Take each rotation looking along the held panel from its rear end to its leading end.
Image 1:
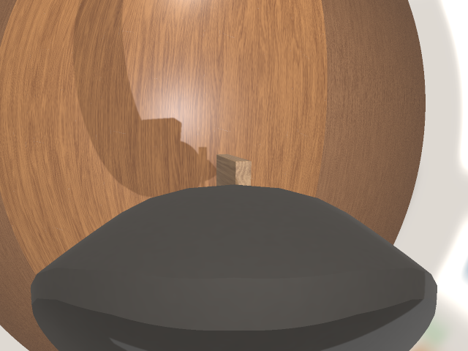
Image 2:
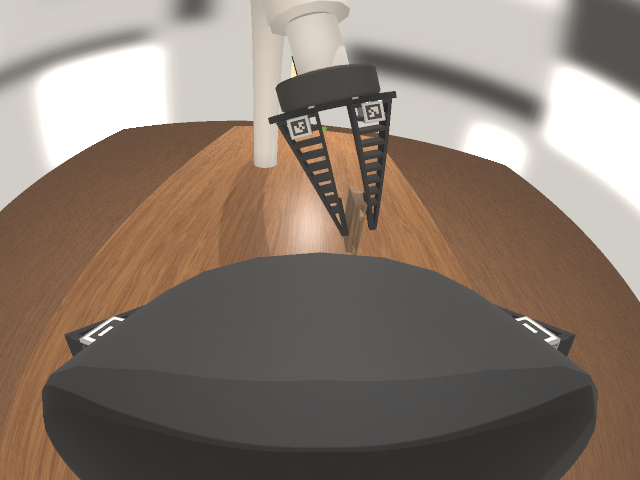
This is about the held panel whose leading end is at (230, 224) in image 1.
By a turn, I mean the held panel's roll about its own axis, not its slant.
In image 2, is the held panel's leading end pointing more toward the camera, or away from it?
Toward
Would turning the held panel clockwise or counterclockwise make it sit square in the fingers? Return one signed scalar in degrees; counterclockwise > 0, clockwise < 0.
-19
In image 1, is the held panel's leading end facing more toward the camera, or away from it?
Away
